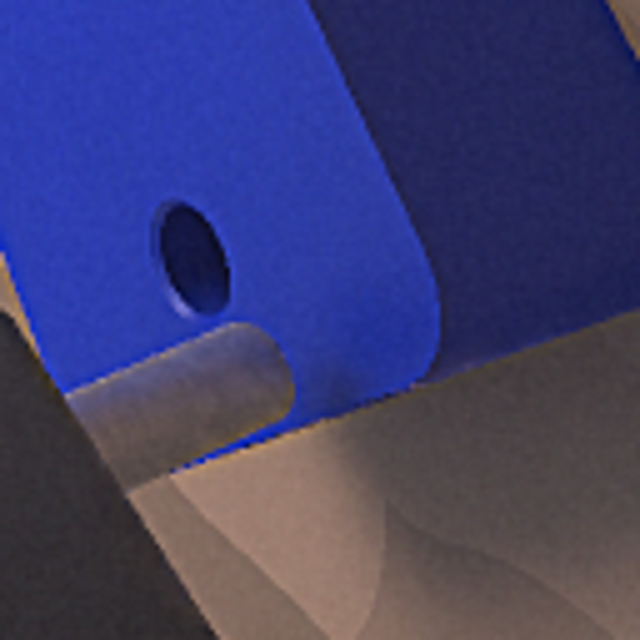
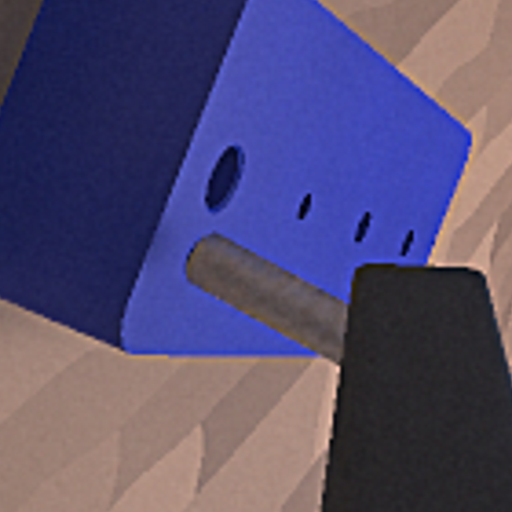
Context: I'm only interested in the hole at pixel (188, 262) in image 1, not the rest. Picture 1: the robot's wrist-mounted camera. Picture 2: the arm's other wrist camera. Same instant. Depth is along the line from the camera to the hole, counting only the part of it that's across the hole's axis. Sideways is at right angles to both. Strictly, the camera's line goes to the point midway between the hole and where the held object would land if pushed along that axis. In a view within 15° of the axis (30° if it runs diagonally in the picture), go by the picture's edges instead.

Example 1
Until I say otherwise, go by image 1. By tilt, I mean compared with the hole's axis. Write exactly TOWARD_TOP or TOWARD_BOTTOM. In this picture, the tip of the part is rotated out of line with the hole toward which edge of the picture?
TOWARD_TOP
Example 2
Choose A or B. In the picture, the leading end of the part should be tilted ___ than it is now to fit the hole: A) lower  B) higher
A
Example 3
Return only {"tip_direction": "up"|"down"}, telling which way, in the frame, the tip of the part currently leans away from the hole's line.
{"tip_direction": "up"}
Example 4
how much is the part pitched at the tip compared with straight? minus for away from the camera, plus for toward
-6°
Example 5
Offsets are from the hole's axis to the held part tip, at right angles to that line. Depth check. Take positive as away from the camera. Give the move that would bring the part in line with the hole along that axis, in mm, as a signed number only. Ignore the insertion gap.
+8.5
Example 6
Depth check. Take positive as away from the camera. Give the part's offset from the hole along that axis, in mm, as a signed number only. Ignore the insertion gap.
-8.5
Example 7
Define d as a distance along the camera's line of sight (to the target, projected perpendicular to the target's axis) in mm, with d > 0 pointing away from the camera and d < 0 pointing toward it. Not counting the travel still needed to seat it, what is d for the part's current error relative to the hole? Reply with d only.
-8.5
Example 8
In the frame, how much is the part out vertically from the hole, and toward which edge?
6.8 mm, toward the bottom edge
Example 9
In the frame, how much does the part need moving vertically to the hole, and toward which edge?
6.8 mm, toward the top edge
